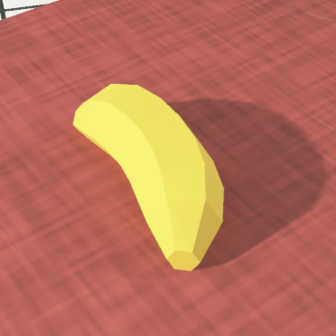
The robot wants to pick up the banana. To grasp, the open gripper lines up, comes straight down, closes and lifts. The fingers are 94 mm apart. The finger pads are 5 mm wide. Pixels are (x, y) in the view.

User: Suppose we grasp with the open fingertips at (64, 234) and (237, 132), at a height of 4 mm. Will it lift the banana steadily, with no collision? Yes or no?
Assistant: Yes
